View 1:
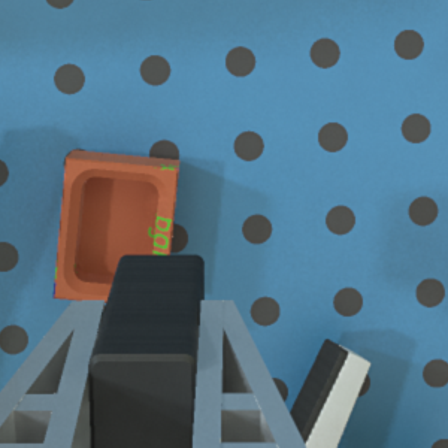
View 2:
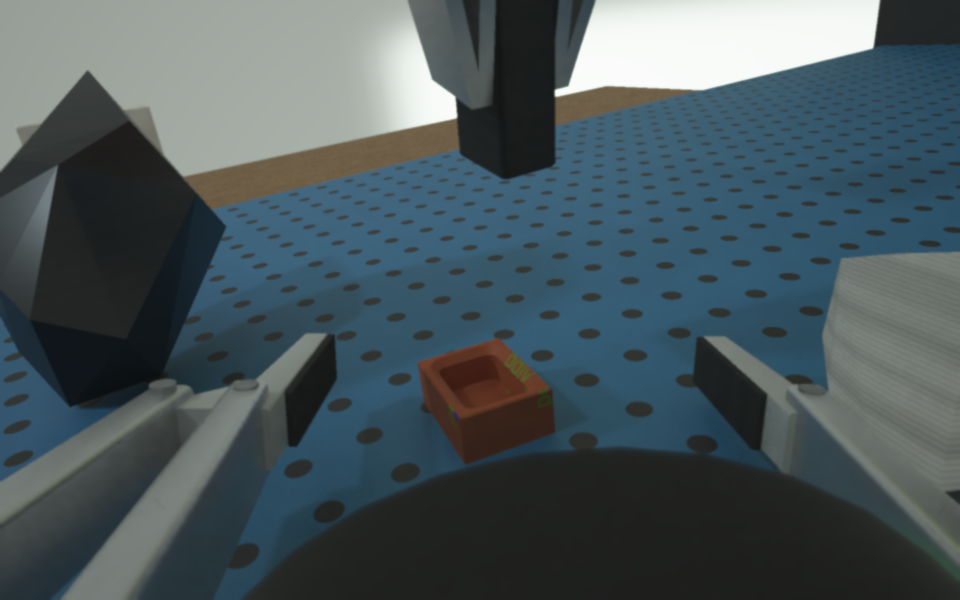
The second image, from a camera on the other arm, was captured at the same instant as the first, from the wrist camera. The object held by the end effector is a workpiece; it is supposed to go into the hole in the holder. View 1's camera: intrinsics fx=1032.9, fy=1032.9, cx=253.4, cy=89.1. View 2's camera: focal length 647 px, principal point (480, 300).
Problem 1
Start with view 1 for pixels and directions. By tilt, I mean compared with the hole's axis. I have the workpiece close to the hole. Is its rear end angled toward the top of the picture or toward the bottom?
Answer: Bottom

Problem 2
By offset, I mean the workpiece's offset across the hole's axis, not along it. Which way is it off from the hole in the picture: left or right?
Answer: Right

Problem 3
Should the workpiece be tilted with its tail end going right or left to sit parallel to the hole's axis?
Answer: Right

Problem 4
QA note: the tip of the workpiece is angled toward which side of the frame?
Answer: Right

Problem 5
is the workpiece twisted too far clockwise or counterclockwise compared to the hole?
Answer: counterclockwise

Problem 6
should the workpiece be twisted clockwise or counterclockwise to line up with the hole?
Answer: clockwise

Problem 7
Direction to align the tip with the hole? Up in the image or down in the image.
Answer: Up

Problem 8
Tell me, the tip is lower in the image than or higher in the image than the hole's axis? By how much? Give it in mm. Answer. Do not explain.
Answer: 1.8 mm lower

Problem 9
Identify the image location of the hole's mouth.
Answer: (115, 234)

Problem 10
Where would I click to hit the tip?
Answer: (162, 311)

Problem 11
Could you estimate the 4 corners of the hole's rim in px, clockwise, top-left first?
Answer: (81, 176), (159, 184), (149, 290), (71, 283)

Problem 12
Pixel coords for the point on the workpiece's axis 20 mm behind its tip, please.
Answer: (152, 370)

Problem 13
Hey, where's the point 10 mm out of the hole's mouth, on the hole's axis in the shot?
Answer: (111, 244)

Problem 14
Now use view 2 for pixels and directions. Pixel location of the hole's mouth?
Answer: (480, 373)

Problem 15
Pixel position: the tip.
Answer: (506, 160)

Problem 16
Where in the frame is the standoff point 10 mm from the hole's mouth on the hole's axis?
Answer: (476, 338)

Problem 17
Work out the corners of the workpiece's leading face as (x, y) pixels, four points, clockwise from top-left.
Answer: (461, 155), (507, 143), (554, 166), (504, 180)

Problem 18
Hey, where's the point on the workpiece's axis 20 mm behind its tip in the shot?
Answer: (502, 67)

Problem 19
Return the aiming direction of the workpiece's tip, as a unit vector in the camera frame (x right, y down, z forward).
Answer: [0.07, 0.84, 0.54]

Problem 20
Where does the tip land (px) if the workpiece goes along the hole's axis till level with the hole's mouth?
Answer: (524, 361)

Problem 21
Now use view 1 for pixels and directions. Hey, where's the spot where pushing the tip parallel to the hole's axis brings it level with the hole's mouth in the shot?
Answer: (170, 241)

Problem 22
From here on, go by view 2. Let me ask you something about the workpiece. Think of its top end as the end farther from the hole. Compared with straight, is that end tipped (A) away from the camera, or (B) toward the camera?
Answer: B

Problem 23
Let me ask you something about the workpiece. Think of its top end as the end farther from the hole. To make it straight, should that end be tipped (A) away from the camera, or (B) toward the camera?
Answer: A
